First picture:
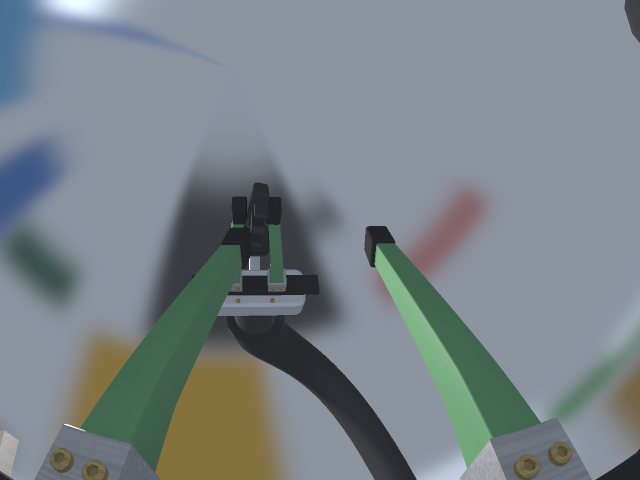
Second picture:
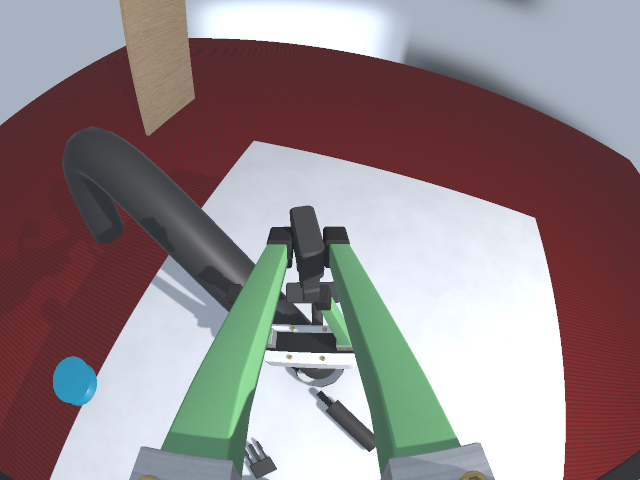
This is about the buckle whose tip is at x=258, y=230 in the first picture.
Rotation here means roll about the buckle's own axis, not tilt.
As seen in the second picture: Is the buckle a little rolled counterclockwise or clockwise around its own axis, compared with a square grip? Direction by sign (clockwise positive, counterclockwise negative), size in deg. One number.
-10
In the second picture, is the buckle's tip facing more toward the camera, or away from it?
Away
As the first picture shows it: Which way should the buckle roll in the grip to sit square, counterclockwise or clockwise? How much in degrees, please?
Counterclockwise, 10 degrees
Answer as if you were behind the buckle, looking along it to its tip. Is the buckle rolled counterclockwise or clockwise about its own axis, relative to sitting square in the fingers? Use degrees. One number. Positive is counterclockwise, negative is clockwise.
+10
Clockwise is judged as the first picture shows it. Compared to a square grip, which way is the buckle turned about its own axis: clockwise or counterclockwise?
Clockwise
